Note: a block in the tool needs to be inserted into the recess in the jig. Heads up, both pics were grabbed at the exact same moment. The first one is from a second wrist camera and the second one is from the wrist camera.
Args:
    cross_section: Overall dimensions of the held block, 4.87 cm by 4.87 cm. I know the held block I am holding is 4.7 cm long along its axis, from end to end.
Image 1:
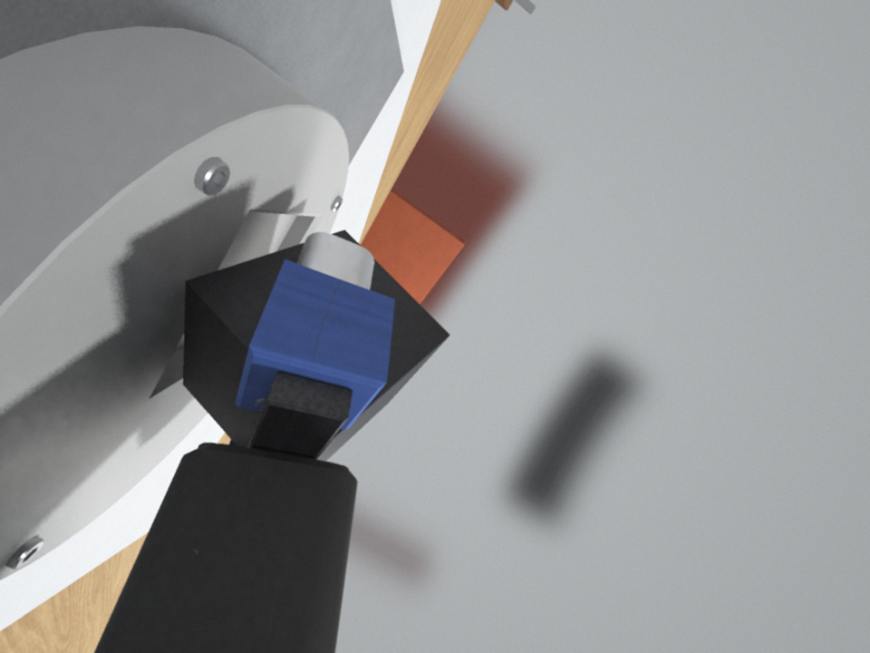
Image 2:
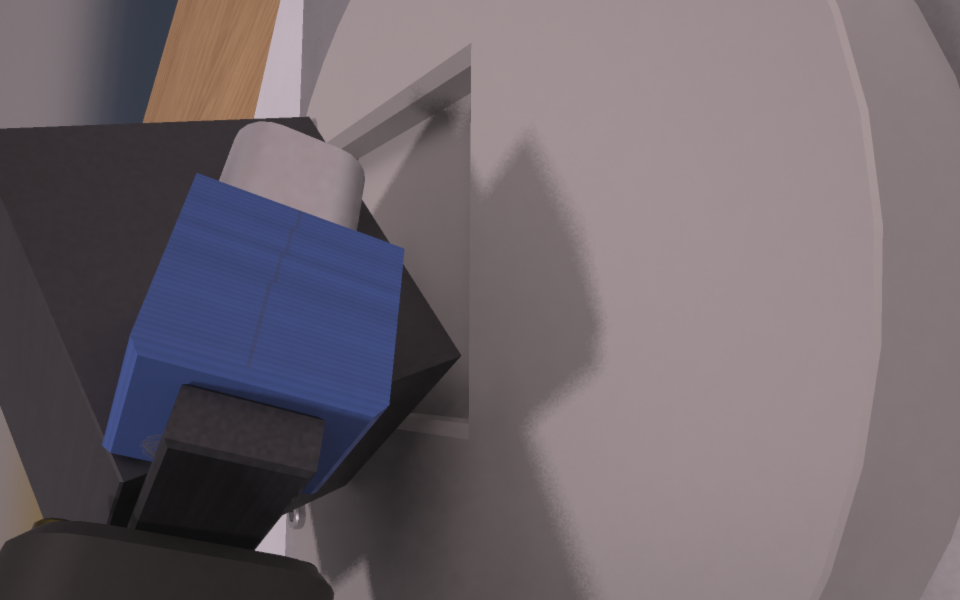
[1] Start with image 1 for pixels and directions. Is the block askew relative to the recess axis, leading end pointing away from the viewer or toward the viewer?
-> Away

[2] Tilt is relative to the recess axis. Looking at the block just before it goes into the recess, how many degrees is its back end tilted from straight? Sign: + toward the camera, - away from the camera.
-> +12°

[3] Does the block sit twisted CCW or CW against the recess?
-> It sits twisted 30° CCW.

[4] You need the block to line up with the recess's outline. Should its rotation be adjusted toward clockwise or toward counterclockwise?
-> It should be adjusted toward clockwise.

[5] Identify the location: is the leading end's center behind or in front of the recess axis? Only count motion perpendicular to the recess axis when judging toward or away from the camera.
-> In front

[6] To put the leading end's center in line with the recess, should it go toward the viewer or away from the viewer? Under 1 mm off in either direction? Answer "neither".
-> Away
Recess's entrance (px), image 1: (252, 290)
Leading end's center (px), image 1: (264, 305)
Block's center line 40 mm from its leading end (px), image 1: (352, 398)
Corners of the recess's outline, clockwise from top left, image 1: (250, 216), (319, 219), (253, 332), (156, 390)
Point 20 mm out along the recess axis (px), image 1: (304, 323)
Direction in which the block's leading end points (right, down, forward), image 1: [-0.70, -0.71, 0.10]
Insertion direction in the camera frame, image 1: [-0.82, -0.55, -0.16]
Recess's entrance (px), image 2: (379, 260)
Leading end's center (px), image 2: (330, 314)
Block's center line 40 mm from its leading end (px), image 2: (88, 379)
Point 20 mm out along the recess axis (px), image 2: (272, 249)
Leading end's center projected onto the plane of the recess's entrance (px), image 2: (372, 316)
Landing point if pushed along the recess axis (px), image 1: (239, 290)

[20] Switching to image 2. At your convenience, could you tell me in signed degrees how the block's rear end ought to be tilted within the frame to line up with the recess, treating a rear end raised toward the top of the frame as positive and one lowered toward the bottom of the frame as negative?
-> +15°

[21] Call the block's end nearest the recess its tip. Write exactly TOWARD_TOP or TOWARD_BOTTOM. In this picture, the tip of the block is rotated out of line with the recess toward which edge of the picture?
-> TOWARD_TOP
